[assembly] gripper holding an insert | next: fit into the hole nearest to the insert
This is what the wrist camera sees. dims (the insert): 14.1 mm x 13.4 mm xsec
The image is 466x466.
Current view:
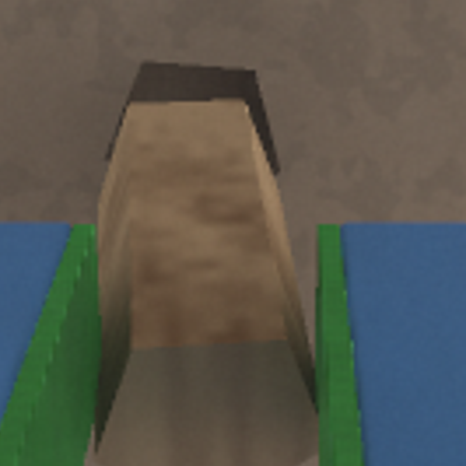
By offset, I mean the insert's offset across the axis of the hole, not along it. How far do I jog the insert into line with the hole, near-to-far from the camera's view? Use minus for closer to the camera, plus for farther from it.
-1 mm
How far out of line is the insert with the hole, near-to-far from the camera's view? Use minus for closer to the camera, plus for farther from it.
+1 mm
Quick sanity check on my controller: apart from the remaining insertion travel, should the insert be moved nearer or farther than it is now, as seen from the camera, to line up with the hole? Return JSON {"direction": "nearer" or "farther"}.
{"direction": "nearer"}
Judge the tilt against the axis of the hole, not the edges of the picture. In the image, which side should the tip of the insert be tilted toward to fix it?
Right
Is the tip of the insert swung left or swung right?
It's swung left.
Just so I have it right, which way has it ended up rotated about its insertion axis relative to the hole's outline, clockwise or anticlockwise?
Anticlockwise
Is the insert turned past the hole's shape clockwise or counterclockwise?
counterclockwise
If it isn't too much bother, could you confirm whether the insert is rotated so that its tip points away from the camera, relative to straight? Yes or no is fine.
No
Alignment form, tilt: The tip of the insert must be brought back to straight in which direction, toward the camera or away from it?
The tip must be brought back 8° away from the camera.
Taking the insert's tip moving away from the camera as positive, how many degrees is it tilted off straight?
-8°
